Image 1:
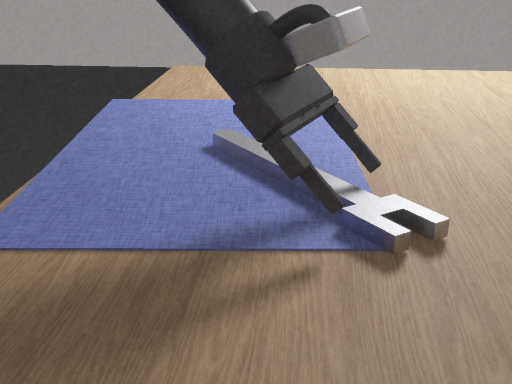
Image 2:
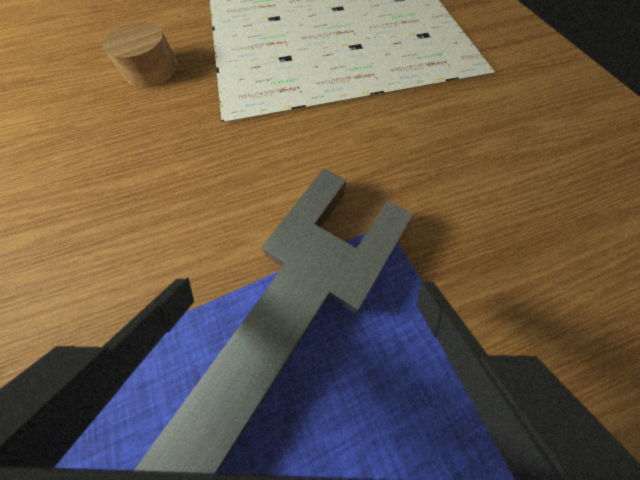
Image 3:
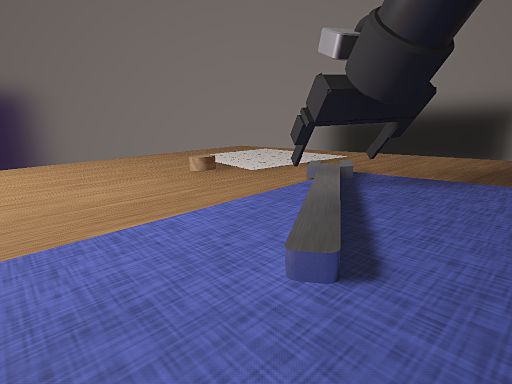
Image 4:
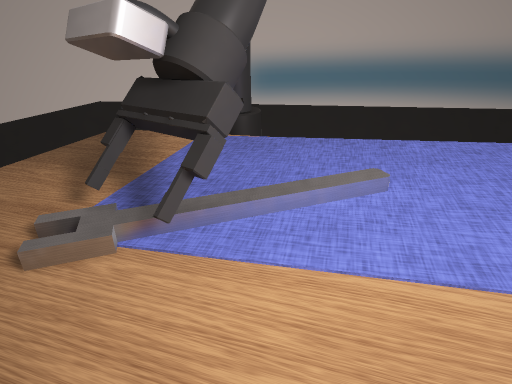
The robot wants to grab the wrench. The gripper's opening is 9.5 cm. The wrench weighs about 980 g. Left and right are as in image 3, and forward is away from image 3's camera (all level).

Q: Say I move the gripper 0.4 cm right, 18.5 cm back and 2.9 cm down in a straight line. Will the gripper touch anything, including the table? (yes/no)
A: yes
